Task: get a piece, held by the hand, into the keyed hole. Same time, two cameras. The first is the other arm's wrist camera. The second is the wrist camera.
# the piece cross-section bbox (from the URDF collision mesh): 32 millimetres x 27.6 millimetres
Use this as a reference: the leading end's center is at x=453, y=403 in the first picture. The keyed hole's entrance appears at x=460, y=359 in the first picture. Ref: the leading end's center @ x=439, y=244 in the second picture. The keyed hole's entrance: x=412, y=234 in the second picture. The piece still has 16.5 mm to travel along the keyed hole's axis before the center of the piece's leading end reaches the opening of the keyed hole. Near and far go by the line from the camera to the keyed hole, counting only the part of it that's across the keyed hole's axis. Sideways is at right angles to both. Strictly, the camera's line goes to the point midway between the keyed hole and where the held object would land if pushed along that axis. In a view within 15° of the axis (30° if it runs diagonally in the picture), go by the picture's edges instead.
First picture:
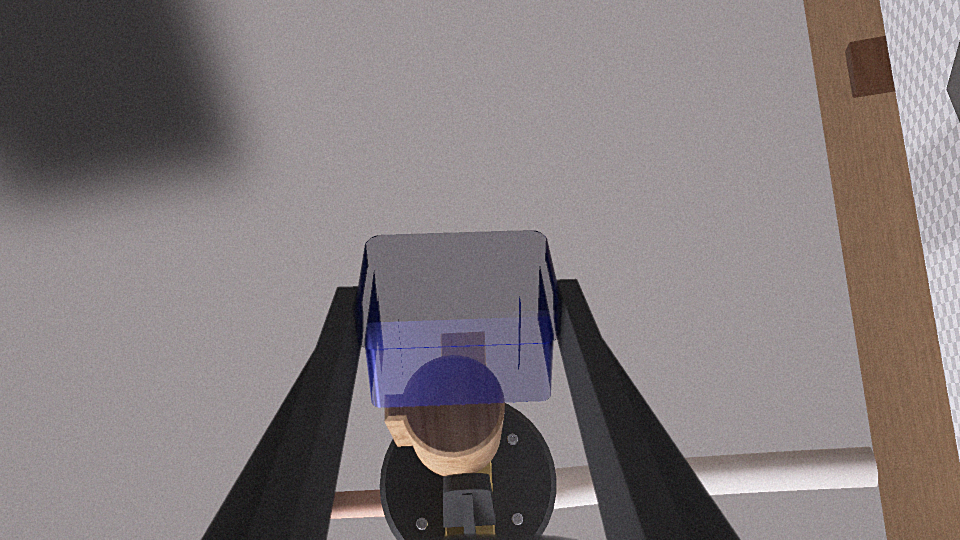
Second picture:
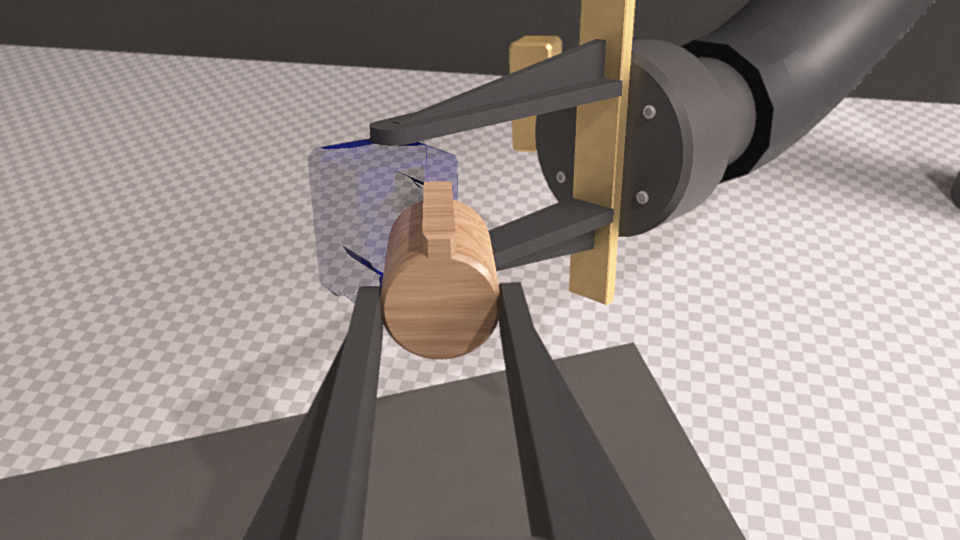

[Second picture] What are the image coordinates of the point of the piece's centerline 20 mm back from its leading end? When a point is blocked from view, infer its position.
x=440, y=275
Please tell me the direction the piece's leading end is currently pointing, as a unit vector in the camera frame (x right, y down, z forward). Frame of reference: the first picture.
[0.01, -0.39, -0.92]
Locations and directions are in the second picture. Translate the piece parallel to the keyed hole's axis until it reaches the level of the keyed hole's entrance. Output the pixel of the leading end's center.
x=406, y=227
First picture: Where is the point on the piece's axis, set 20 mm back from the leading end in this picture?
x=454, y=420
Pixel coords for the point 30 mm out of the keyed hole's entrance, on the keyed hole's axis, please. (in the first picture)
x=463, y=445
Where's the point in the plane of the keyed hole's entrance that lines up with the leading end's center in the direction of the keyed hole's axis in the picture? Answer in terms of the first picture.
x=450, y=355
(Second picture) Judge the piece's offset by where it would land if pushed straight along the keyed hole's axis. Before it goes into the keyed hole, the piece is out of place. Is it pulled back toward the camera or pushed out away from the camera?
Pulled back
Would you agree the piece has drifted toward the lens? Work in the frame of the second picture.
Yes
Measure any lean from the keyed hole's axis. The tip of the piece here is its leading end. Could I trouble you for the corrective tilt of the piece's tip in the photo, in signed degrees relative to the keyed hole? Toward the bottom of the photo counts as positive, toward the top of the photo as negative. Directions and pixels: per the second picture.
+20°
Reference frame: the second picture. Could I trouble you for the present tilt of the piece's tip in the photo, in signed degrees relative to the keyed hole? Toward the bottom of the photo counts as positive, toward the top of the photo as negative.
-20°
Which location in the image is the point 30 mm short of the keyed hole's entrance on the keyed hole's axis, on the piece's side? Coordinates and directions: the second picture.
x=474, y=266
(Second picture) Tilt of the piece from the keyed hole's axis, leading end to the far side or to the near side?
Far side
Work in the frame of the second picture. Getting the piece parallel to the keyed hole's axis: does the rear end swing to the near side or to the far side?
Far side
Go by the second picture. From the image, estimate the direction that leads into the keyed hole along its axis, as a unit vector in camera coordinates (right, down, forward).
[-0.61, -0.31, 0.72]
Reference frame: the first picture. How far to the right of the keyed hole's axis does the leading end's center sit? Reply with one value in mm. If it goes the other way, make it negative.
-2.3
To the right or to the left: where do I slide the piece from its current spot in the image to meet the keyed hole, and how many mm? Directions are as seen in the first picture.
To the right, 2.3 mm
